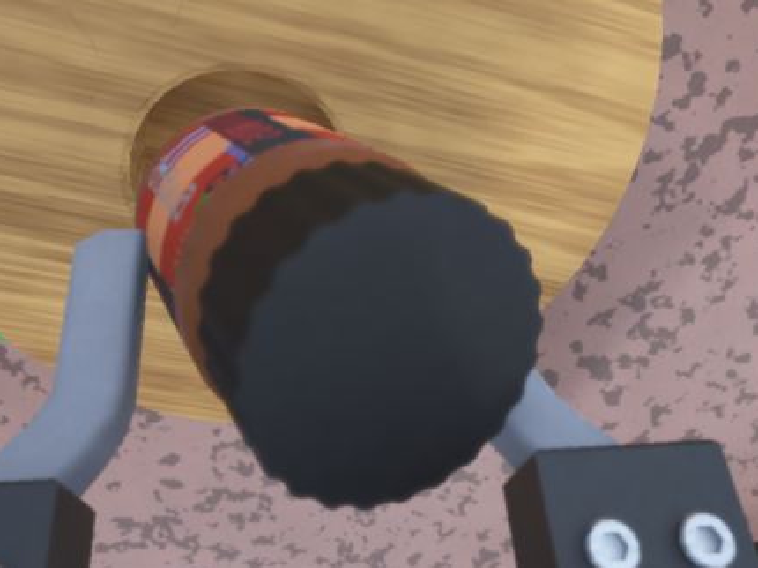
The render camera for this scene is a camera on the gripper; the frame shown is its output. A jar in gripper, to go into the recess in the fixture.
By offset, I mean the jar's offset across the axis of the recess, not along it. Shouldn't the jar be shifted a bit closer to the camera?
No
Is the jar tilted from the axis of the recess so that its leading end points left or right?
left
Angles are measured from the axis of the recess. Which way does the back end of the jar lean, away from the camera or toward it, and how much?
Toward the camera, 10 degrees.
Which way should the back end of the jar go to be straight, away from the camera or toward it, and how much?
Away from the camera, 10 degrees.
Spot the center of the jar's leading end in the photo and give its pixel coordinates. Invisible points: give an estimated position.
(243, 212)
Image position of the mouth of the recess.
(239, 180)
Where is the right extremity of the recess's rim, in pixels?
(344, 197)
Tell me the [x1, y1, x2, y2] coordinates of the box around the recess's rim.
[128, 72, 346, 275]
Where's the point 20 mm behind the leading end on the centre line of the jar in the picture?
(294, 259)
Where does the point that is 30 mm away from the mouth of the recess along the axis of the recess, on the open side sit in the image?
(223, 268)
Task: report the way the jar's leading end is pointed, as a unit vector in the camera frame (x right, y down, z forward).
[-0.42, -0.28, 0.86]
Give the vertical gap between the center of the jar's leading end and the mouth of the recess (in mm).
16
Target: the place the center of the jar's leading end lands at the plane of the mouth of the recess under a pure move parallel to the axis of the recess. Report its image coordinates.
(249, 173)
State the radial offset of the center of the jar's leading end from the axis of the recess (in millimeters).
2
